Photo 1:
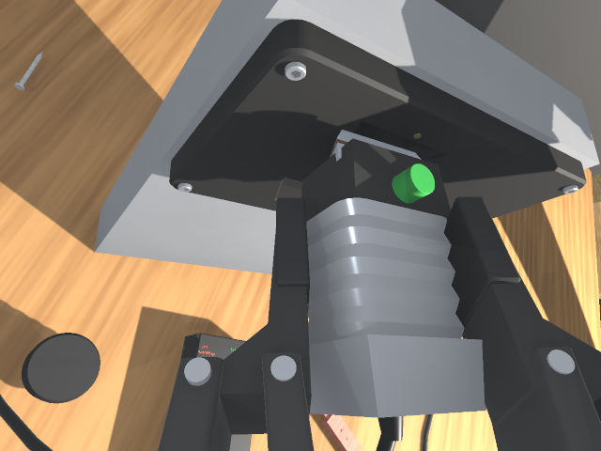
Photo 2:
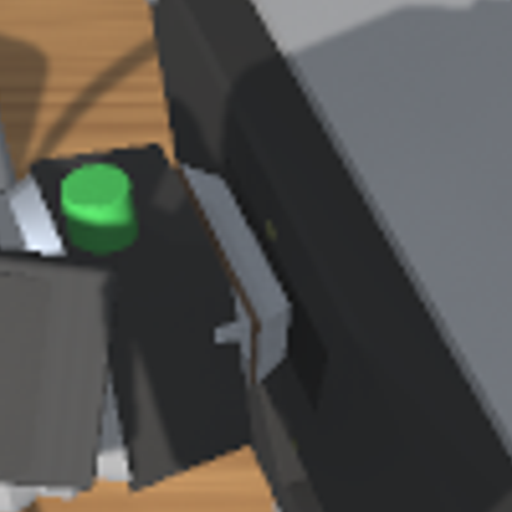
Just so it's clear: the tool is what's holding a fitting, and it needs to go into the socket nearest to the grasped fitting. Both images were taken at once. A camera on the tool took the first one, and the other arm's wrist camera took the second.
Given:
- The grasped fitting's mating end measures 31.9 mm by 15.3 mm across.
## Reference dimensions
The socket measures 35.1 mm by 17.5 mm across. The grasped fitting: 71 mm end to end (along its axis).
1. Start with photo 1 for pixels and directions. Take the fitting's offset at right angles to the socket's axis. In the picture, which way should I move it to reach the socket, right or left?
right

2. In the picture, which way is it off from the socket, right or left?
left

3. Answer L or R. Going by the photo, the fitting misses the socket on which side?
L

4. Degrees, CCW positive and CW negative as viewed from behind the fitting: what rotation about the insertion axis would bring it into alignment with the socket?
-4°

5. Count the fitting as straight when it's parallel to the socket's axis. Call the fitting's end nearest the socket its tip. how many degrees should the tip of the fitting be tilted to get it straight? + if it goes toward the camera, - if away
+2°

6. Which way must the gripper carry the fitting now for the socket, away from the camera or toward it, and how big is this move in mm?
Away from the camera, 3.4 mm.
